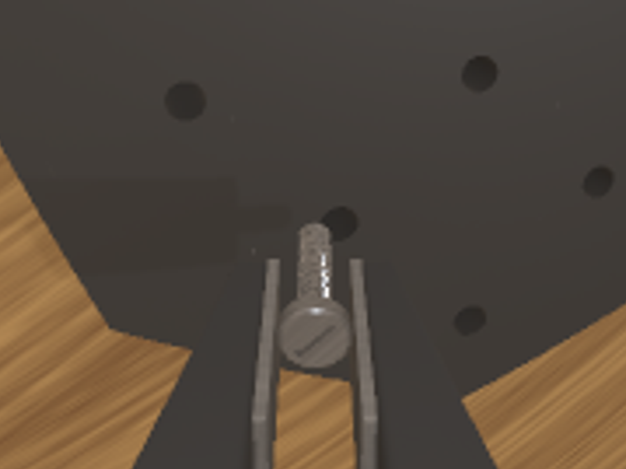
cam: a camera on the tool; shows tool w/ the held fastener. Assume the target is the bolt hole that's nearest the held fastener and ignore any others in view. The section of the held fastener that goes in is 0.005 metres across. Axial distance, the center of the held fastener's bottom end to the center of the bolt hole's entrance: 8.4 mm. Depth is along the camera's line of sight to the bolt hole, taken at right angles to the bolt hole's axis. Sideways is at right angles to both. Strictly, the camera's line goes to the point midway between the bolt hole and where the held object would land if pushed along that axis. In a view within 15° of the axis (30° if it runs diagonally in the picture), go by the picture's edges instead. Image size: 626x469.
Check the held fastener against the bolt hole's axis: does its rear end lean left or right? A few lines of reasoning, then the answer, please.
Tip at (314, 236)
30 mm back along its center line: (314, 332)
If it were straight, that would be at (367, 334)
The difference has a component of 44.8 px left
At about 7.71 px/mm, that's 44.8 / 7.71 = 5.8 mm
Its rear end leans asin(5.8 / 30) = 11° that way, so its tip points right
Answer: left
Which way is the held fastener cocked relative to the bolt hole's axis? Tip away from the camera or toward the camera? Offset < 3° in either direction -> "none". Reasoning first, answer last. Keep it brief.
Tip at (314, 236)
30 mm back along its center line: (314, 332)
If it were straight, that would be at (367, 334)
The difference has a component of 22.9 px toward the camera
At about 6.06 px/mm, that's 22.9 / 6.06 = 3.8 mm
Its rear end leans asin(3.8 / 30) = 7° that way, so its tip points away from the camera
Answer: away
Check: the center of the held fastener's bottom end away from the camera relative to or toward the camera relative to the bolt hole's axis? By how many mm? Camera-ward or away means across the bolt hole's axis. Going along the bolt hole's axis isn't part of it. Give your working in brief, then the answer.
Tip at (314, 236), bolt hole at (339, 224)
Gap along the axis ≈ 8.4 mm
Pushed straight in, it lands at (302, 213)
Its miss has a component of 26.5 px toward the camera
Scale that way ≈ 5.15 px/mm
Offset = 26.5 / 5.15 = 5.1 mm
Answer: toward, 5.1 mm
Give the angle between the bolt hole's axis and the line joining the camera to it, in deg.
30°
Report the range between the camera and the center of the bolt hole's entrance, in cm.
16.7 cm
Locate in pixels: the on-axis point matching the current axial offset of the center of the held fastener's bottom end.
(352, 246)
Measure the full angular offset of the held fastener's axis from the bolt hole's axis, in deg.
13°
